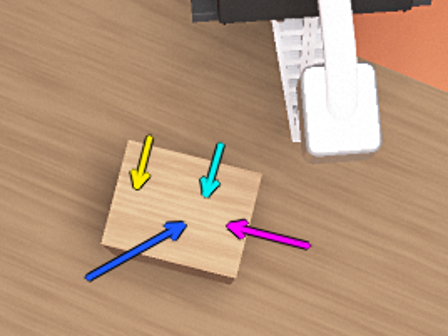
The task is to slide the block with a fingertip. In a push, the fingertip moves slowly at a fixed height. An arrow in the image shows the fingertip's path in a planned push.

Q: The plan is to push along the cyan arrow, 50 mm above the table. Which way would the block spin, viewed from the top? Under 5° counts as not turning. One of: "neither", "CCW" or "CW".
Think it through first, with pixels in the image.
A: The push goes from (220, 145) to (206, 194).
In the image, it goes mostly down.
The center of mass is at (183, 217).
The push's line passes right of the center of mass.
Pushing down, right of the center of mass, turns it clockwise.
Answer: CW
